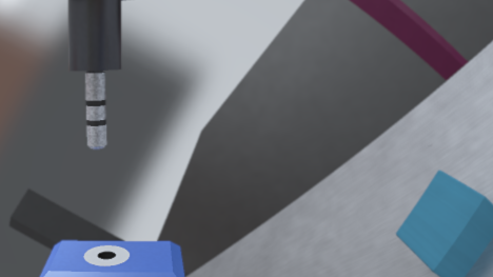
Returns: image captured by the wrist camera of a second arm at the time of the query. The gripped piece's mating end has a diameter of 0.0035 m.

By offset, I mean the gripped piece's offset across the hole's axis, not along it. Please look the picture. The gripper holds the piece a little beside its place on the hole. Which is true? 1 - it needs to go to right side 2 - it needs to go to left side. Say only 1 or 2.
1

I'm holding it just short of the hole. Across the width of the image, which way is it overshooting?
To the left.
